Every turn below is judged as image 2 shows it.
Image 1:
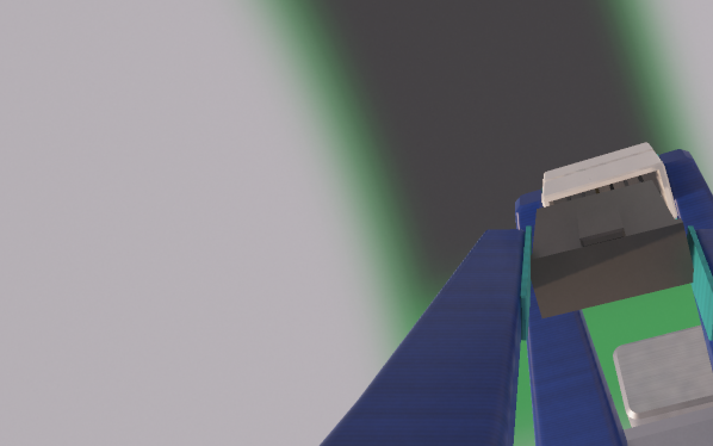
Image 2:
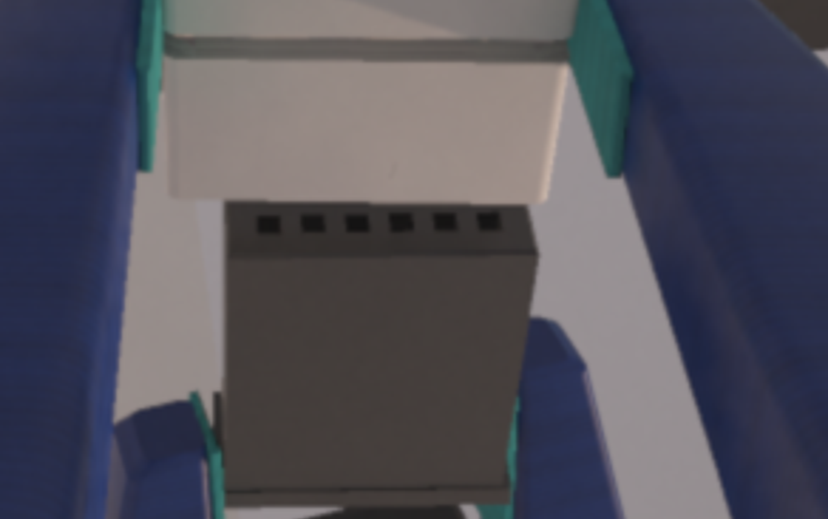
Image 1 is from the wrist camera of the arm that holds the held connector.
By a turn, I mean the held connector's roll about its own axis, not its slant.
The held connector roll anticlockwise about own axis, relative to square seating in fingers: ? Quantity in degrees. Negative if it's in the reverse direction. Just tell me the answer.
-14
